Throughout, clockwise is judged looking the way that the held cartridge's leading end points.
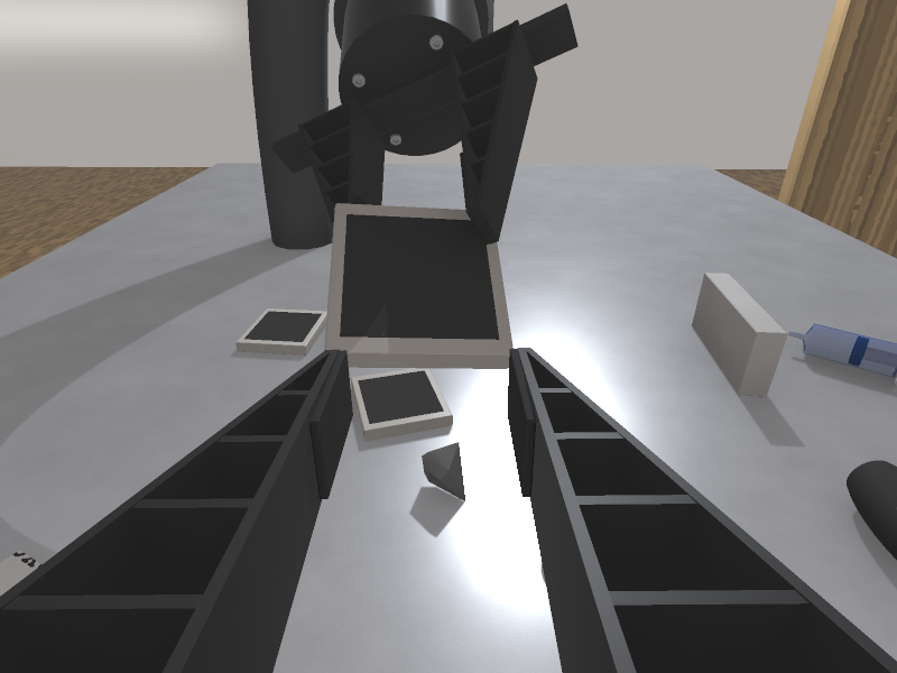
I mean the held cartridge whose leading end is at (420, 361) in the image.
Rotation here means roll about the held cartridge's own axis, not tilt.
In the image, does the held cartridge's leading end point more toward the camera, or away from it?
toward
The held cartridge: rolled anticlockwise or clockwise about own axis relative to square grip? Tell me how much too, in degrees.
31 degrees anticlockwise
